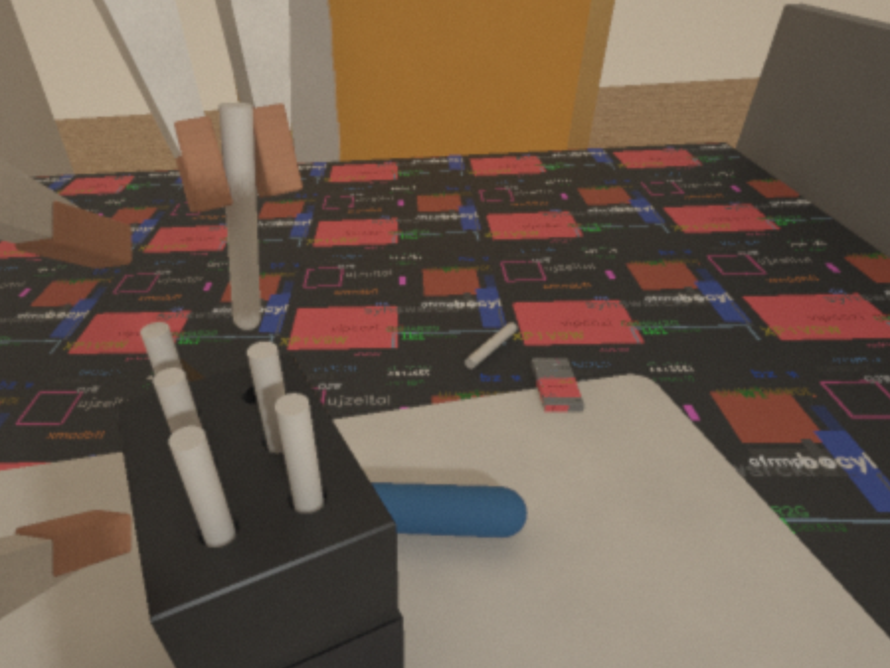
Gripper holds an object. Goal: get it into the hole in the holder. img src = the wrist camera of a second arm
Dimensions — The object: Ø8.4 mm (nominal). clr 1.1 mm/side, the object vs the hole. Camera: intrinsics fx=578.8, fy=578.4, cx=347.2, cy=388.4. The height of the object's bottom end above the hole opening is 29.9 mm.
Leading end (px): [247, 328]
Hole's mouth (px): [257, 393]
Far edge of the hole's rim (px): [255, 384]
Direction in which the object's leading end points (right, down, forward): [-0.05, 0.82, 0.57]
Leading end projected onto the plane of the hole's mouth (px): [262, 400]

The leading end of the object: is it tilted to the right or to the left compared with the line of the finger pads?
Left

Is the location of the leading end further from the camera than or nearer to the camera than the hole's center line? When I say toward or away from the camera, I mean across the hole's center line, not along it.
Nearer

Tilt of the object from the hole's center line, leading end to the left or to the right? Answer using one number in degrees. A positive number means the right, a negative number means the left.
-8

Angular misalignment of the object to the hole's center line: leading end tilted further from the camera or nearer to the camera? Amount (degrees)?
Nearer, 3°

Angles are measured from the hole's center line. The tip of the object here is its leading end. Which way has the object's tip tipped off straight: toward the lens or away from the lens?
Toward the lens, by 3°.
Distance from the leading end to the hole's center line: 0.47 cm
